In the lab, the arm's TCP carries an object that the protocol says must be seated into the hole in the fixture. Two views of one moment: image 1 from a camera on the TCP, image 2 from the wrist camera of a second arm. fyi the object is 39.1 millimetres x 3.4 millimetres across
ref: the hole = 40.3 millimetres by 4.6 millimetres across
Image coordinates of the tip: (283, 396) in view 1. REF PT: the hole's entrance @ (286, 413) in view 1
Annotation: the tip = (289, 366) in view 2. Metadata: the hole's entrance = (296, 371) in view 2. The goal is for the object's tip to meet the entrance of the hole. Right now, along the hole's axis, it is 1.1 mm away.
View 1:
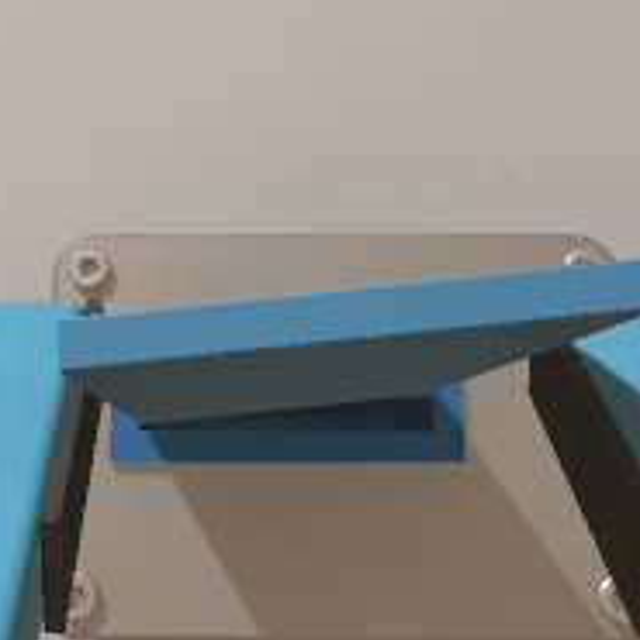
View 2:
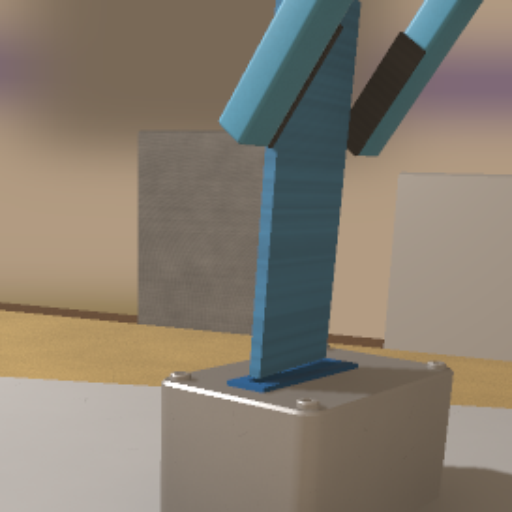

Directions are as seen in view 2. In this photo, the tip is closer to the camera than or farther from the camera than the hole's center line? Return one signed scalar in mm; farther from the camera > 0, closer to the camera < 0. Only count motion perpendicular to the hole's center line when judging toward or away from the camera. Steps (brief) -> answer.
Tip at (289, 366), hole at (296, 371)
Gap along the axis ≈ 1.1 mm
Pushed straight in, it lands at (289, 370)
Its miss has a component of 0.6 px farther from the camera
Scale that way ≈ 0.71 px/mm
Offset = 0.6 / 0.71 = 0.8 mm
=> 0.8

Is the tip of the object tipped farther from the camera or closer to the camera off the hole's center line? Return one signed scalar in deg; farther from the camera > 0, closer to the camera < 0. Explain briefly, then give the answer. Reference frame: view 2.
If it were straight, the object would be seen about 79° from end-on
It's seen about 77° from end-on
Its top leans 79 - 77 = 2° closer to the camera, so its tip points farther from the camera
=> 2

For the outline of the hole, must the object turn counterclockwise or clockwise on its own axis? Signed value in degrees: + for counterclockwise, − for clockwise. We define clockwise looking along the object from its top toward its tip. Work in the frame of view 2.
-6

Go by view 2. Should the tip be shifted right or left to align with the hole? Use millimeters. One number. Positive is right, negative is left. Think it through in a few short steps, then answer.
Tip at (289, 366), hole at (296, 371)
Gap along the axis ≈ 1.1 mm
Pushed straight in, it lands at (289, 370)
Its miss has a component of 7.0 px left
Scale that way ≈ 3.47 px/mm
Offset = 7.0 / 3.47 = 2.0 mm
=> 2.0

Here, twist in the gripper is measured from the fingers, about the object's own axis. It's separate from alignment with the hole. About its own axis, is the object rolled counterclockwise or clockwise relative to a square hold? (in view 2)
counterclockwise

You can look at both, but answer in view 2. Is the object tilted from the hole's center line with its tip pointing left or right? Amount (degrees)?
2° left

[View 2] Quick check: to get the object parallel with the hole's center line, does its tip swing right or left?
right
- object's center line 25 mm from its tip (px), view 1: (293, 384)
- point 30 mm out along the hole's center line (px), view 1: (299, 392)
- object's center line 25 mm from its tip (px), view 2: (297, 279)
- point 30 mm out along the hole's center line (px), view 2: (302, 265)
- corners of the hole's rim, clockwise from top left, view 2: (247, 380), (328, 361), (340, 363), (260, 383)
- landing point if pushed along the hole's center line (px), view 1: (282, 397)

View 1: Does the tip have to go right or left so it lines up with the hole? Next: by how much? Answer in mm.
0.4 mm right

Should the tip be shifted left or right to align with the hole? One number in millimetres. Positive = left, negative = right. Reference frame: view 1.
-0.4

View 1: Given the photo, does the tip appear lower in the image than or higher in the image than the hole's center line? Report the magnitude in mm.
2.2 mm higher

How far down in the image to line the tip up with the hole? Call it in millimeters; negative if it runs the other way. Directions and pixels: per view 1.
2.2
